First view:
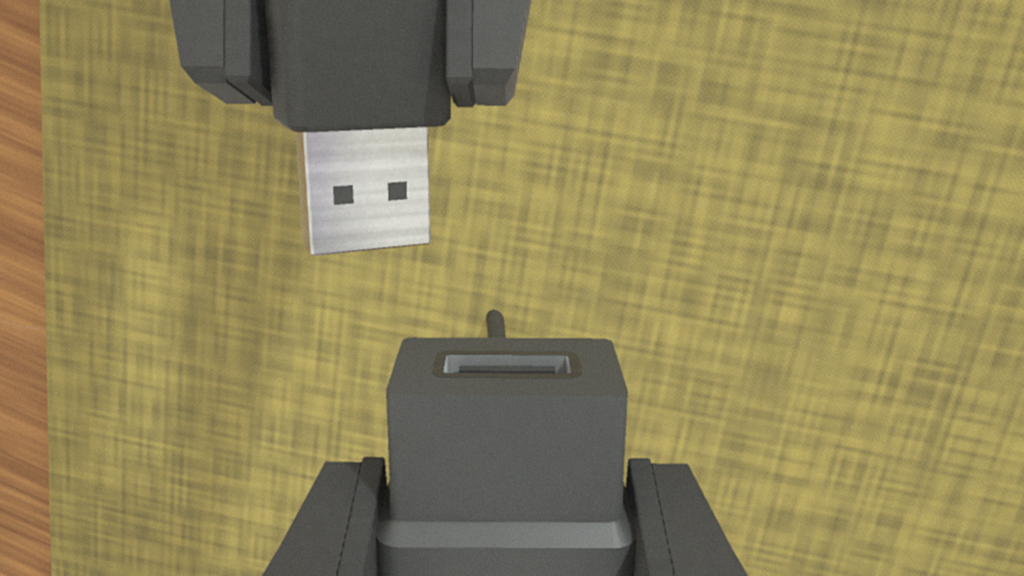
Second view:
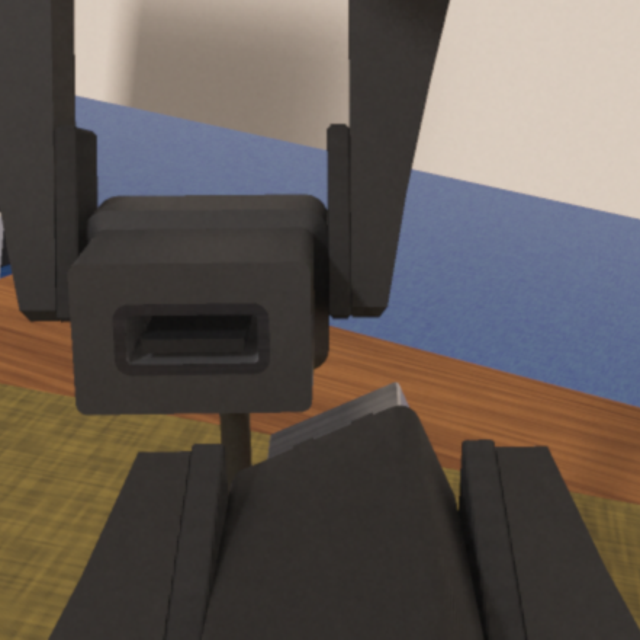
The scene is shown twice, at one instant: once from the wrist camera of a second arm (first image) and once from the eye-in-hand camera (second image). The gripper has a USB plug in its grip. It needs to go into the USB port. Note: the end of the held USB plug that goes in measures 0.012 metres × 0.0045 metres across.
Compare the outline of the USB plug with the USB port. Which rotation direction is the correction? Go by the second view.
Clockwise

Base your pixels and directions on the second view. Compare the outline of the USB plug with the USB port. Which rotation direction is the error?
Counterclockwise

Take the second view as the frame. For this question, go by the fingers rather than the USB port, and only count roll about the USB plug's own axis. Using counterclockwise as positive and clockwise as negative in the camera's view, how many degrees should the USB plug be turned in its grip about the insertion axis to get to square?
-23°

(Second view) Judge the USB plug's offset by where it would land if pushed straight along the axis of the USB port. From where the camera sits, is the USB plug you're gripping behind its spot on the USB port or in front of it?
Behind

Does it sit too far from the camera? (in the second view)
Yes.

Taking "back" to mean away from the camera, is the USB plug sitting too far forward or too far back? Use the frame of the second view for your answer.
too far back

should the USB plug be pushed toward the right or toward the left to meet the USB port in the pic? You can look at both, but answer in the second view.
toward the left
